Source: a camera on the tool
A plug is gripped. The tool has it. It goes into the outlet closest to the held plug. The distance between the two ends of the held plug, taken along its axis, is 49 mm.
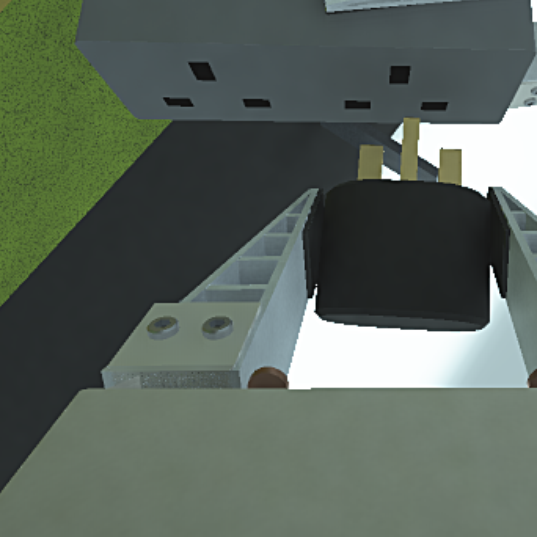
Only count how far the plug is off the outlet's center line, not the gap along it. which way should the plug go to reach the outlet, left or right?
left

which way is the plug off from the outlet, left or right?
right

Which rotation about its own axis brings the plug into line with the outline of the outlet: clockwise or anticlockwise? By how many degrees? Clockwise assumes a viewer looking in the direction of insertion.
4 degrees clockwise

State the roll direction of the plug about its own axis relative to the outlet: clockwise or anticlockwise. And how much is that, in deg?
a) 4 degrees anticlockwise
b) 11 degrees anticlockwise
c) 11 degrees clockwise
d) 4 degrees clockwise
a

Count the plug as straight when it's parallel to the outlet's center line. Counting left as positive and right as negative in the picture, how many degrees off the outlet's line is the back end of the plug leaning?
4°

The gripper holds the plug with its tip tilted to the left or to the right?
The tip is tilted to the right.

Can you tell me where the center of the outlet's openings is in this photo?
(397, 89)

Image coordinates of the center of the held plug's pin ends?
(411, 135)

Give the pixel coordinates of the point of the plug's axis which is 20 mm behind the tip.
(407, 207)

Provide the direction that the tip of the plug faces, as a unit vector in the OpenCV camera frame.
[0.06, -0.95, 0.30]

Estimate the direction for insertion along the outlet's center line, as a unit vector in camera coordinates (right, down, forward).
[0.00, -0.95, 0.32]

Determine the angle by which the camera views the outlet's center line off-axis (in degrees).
61

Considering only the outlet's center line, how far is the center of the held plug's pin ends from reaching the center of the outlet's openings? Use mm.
14 mm

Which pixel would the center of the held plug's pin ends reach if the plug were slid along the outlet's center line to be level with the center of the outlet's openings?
(410, 89)

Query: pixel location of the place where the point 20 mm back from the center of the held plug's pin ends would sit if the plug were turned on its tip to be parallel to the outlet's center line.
(412, 207)

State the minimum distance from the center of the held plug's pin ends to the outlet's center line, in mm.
3
